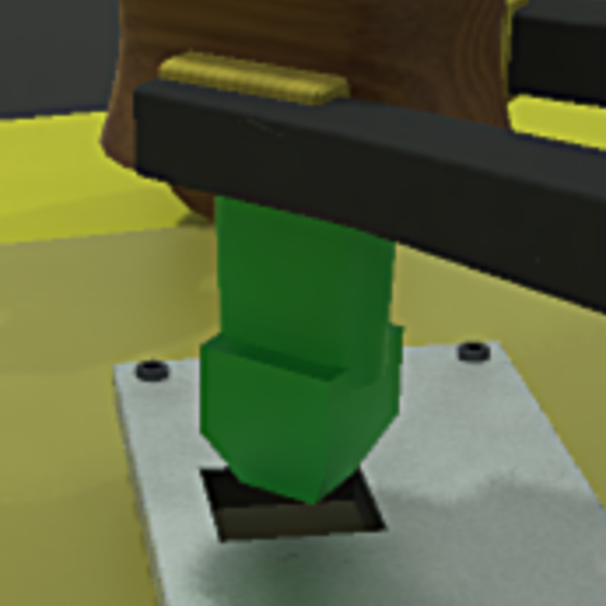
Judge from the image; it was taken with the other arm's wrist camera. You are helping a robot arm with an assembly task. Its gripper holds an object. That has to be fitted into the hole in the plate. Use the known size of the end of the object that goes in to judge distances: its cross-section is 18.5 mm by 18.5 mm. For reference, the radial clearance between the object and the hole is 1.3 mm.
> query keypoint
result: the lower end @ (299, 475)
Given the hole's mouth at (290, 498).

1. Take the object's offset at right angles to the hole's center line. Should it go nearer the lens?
No
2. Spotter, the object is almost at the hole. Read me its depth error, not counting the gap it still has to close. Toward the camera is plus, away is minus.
+2.0 mm
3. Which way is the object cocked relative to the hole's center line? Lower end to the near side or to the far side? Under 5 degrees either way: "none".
none
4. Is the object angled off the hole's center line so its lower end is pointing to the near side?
no
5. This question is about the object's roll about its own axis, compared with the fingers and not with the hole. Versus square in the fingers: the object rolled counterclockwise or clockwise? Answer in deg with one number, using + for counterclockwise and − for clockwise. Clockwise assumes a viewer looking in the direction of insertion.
0
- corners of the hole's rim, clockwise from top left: (201, 469), (354, 459), (385, 529), (222, 540)
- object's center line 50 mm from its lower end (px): (308, 94)
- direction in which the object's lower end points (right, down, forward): [-0.01, 0.80, 0.59]
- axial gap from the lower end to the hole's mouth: 4.3 mm
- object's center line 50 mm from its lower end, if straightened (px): (304, 87)
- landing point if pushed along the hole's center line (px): (299, 505)
